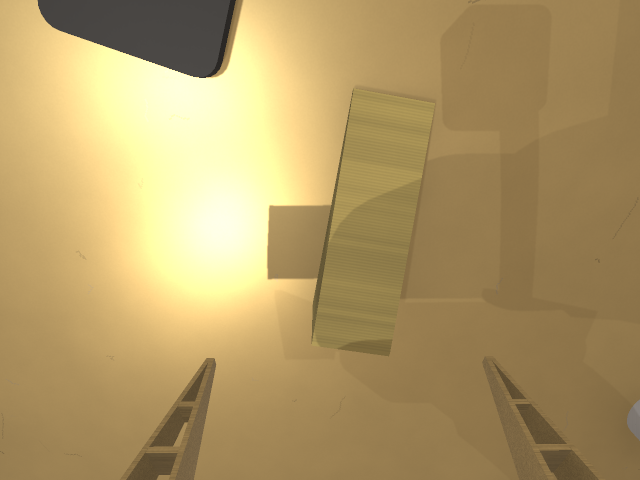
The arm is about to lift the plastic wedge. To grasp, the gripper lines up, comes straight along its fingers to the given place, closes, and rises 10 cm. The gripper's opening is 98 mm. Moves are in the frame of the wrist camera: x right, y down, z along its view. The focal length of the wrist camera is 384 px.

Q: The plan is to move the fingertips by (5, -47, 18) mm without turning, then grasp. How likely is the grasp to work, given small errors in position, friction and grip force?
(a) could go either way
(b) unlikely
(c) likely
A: a

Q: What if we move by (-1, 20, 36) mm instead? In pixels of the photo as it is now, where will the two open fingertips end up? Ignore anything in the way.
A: (233, 380) and (446, 379)

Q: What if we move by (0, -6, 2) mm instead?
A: (216, 343) and (481, 341)
